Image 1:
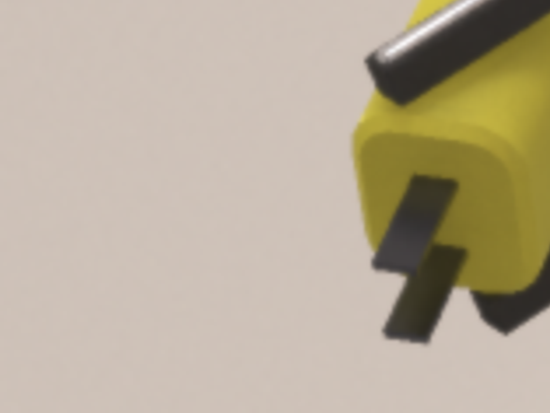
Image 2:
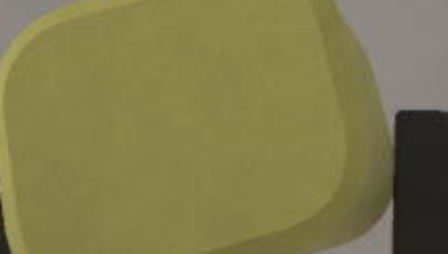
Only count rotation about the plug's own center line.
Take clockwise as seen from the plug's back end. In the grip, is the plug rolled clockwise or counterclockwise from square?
counterclockwise
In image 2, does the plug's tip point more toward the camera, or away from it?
away
